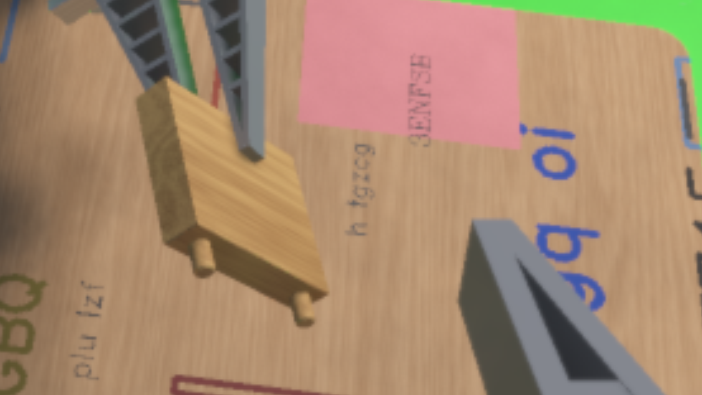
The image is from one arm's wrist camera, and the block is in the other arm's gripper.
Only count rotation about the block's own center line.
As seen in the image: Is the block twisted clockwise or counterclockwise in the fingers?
Counterclockwise
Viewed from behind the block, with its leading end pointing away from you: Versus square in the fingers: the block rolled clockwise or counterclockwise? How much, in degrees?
Clockwise, 7°
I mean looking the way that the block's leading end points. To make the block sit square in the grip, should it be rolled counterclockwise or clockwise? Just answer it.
Counterclockwise
